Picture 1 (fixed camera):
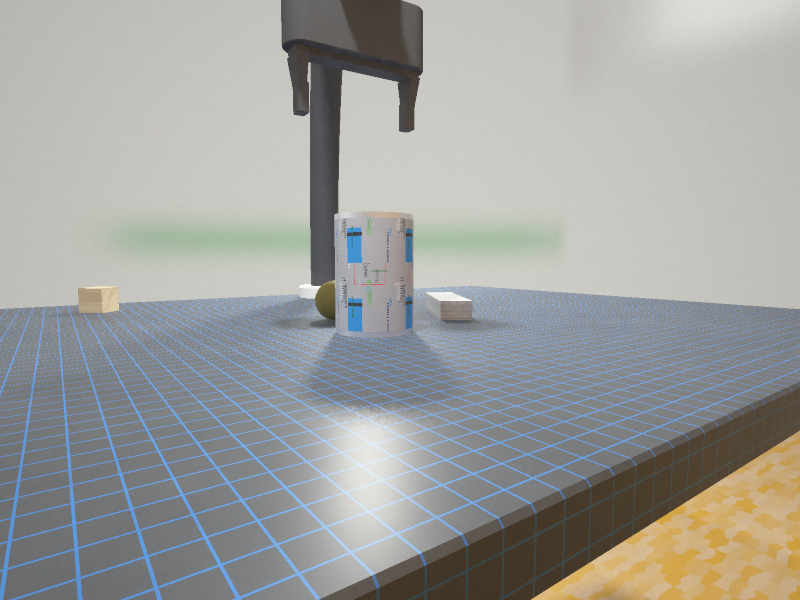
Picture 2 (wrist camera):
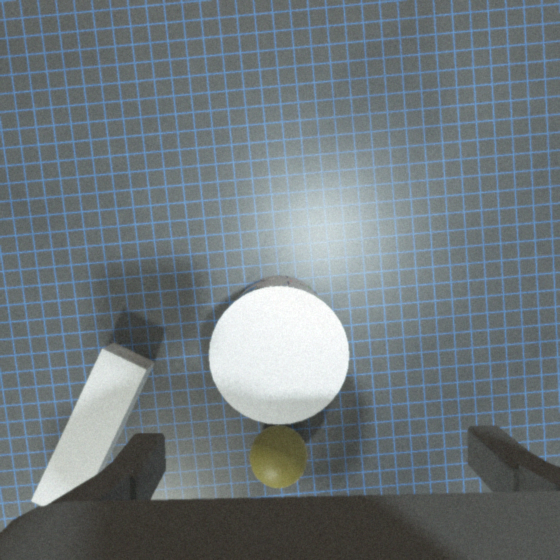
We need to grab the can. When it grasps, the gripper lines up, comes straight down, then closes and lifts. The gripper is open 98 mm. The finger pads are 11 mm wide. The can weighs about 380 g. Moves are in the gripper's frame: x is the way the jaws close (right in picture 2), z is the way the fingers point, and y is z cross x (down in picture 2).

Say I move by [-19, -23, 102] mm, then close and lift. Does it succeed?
Yes

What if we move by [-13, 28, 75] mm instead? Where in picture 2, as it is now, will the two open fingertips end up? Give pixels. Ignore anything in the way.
[183, 435] and [374, 431]
